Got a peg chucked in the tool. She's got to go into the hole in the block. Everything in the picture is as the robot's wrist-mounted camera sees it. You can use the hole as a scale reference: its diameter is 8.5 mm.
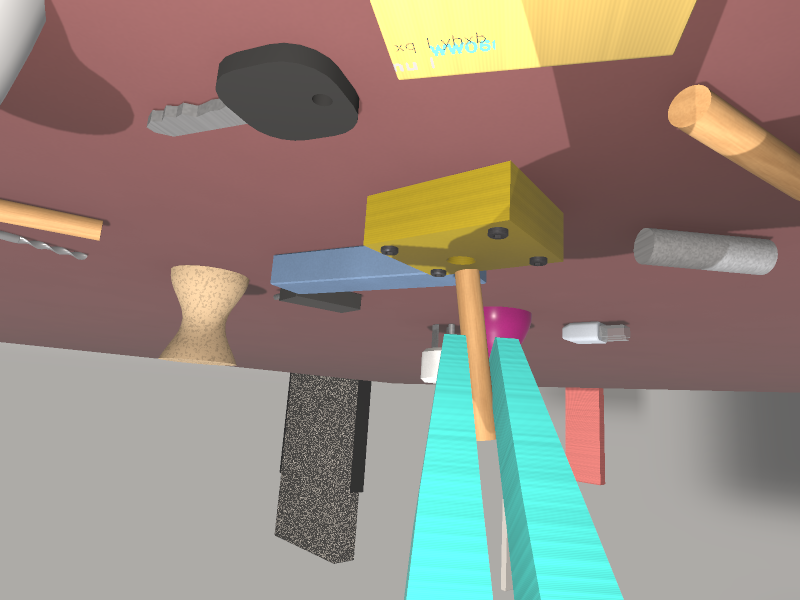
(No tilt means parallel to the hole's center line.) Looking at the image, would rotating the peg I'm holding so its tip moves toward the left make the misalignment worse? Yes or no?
Yes
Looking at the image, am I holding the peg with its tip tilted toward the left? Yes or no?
Yes
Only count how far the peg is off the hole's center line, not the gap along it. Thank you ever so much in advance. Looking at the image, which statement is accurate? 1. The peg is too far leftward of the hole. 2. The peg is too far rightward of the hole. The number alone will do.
2
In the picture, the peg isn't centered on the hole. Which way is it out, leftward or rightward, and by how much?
Rightward, 1.9 mm
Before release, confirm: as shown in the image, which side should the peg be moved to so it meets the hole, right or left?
Left
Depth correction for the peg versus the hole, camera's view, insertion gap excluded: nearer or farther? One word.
nearer
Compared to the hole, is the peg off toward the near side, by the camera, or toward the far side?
Toward the far side, 3.2 mm.
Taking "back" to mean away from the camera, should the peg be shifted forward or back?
forward
